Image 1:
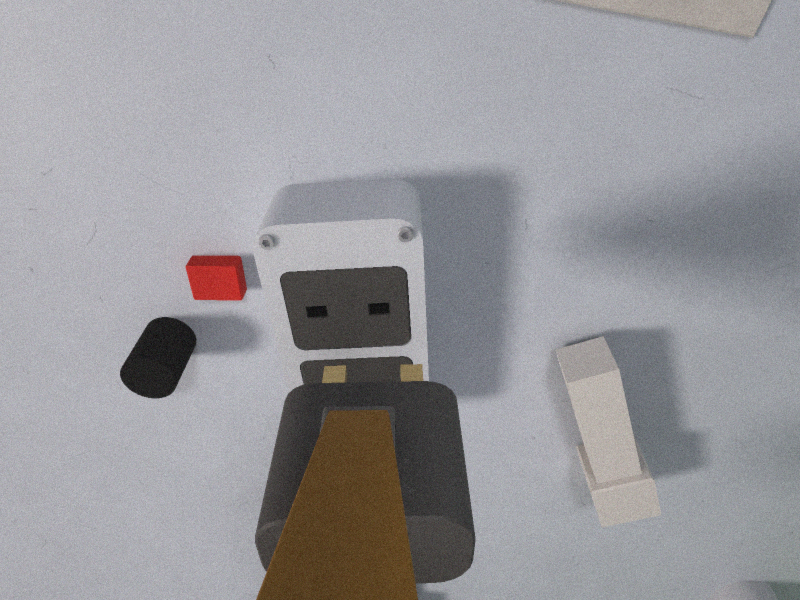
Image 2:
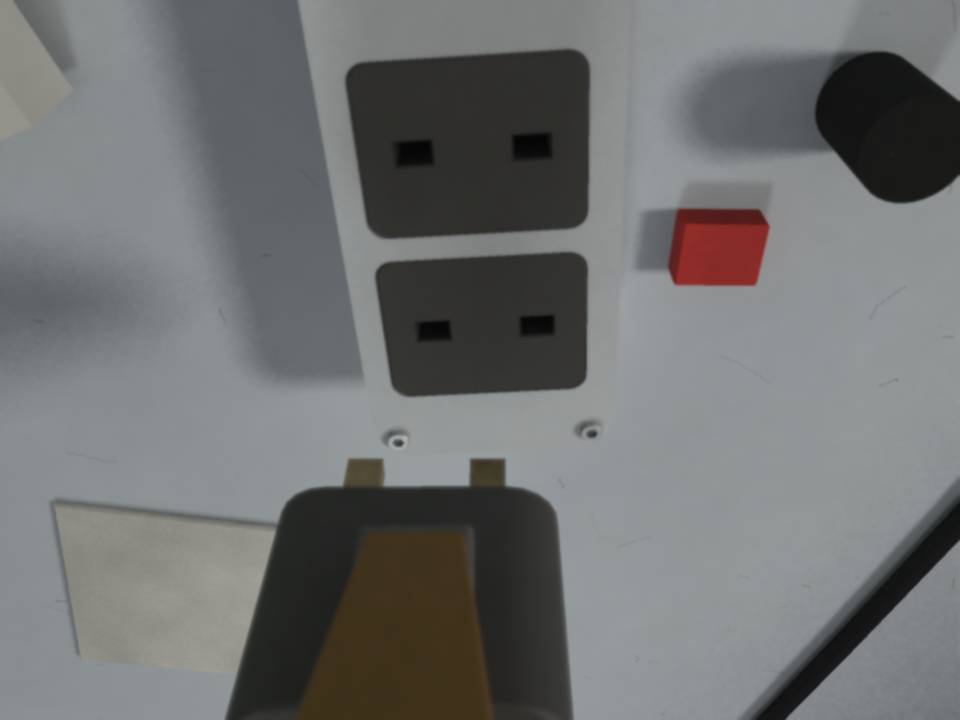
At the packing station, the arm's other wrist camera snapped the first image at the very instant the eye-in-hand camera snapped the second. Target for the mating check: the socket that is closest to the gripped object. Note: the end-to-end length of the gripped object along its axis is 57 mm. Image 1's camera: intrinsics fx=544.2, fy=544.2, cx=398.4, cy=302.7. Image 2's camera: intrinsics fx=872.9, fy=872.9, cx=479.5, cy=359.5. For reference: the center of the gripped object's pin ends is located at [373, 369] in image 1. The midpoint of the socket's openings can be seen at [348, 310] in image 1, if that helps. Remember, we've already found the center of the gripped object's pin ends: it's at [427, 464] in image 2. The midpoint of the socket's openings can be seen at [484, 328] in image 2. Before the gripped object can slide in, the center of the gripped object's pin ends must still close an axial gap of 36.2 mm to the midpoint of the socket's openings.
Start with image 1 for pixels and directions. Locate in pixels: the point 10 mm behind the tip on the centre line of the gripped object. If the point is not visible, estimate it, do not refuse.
[372, 393]
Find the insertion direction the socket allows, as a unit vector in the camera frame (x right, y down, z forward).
[0.00, -0.59, 0.81]
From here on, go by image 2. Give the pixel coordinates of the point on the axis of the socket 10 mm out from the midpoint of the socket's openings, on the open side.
[485, 356]
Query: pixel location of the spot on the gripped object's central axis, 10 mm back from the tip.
[423, 504]
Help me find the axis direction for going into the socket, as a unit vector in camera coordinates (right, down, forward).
[0.00, -0.59, 0.81]
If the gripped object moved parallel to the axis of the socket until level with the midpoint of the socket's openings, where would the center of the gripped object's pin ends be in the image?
[435, 350]
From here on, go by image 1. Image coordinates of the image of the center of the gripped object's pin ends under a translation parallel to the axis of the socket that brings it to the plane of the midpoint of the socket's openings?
[377, 297]
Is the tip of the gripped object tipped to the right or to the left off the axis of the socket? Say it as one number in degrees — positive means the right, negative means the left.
-1
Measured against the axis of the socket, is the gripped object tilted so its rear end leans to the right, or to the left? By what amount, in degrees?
Right, 1°
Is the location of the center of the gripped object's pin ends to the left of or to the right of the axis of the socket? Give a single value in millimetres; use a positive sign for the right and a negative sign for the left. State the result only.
9.8
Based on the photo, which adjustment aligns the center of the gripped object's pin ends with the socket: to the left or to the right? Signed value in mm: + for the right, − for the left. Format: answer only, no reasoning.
-9.8
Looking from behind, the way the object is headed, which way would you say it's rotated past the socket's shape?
Clockwise.
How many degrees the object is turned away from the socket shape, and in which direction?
3° clockwise
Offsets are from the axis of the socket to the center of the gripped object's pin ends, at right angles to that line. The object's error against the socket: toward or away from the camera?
Toward
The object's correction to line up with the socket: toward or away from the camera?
Away
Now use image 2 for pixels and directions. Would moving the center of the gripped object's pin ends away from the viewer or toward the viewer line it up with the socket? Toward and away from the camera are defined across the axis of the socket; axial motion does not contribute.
Toward
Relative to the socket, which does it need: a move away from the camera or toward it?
toward
